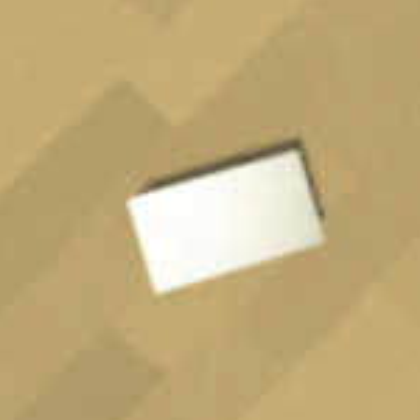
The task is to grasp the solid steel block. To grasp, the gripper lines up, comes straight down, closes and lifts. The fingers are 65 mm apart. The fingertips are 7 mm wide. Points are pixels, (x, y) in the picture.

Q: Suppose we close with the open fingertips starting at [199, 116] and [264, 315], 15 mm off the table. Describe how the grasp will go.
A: It's held firmly, and lifts cleanly.
